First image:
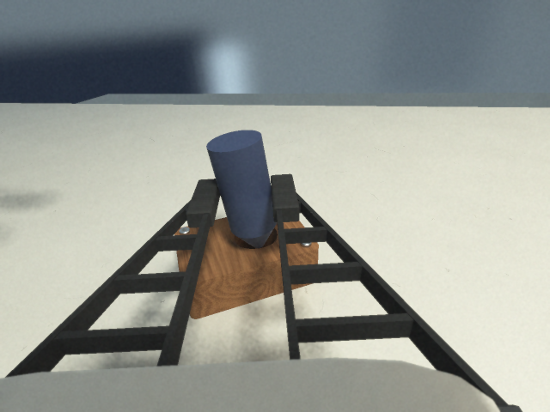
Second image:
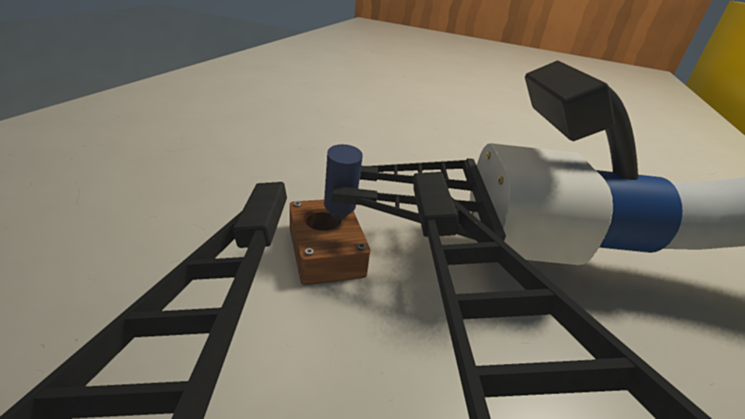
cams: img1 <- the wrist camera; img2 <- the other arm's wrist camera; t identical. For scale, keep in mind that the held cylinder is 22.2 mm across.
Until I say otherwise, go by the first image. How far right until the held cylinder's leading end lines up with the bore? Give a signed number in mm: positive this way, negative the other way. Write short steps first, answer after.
Bottom at [258, 244], bore at [255, 232]
Gap along the axis ≈ 0.4 mm
Pushed straight in, it lands at [258, 245]
Its miss has a component of 2.1 px right
Scale that way ≈ 1.99 px/mm
Offset = 2.1 / 1.99 = 1.1 mm
So: -1.1

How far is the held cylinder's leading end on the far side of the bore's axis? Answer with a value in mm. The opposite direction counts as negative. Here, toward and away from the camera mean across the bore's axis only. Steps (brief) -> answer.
The first image: bottom at [258, 244], bore at [255, 232]
The second image: bottom at [338, 218], bore at [322, 219]
Let g be the gap along the axis, d the offset away from the first image's camera, and s the offset to the right in the first image
s ≈ 1.1 mm
In the first image it looks -6.2 mm out along the axis: 0.81 g + 0.59 d = -6.2
In the second image it looks 11.1 mm across the axis (right is positive): -1.0 d + 0.04 s = 11.1
Solving: g = 0.4 mm, d = -11.1 mm
So: -11.1

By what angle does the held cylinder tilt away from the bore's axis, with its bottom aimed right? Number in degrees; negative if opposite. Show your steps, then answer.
Bottom at [258, 244]
50 mm back along its center line: [236, 149]
If it were straight, that would be at [249, 146]
The difference has a component of 13.9 px left
At about 2.5 px/mm, that's 13.9 / 2.5 = 5.6 mm
Its back end leans asin(5.6 / 50) = 6° that way, so its bottom points right
So: 6

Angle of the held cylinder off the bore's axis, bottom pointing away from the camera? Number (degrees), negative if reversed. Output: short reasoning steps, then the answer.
If it were straight, the held cylinder would be seen about 52° from end-on
It's seen about 51° from end-on
Its back end leans 52 - 51 = 1° closer to the camera, so its bottom points farther from the camera
So: 1
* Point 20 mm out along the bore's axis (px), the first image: [252, 198]
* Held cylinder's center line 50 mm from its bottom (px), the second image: [344, 158]
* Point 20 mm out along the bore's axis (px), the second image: [323, 194]
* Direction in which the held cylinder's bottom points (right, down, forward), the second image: [-0.13, 0.76, 0.64]
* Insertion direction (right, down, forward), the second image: [-0.11, 0.83, 0.55]
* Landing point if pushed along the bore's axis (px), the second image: [338, 219]

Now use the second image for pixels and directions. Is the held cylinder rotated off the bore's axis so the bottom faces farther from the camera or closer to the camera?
Farther

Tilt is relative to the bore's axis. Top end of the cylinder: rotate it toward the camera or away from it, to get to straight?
Away
